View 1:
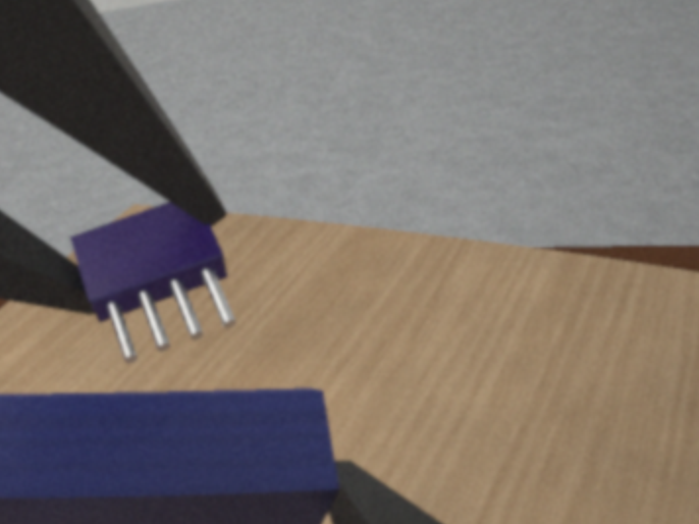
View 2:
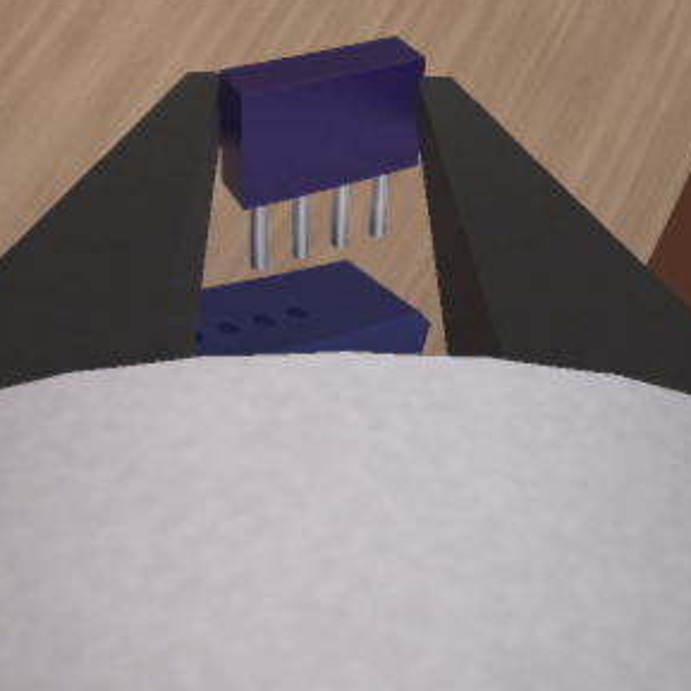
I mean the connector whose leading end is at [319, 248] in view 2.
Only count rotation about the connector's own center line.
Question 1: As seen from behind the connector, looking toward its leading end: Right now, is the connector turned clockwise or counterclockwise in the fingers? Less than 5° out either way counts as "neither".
counterclockwise
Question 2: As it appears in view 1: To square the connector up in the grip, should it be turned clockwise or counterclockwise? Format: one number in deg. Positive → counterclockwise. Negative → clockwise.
27
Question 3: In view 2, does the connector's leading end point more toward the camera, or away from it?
away
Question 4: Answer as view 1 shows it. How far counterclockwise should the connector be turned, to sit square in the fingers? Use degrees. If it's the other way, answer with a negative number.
27
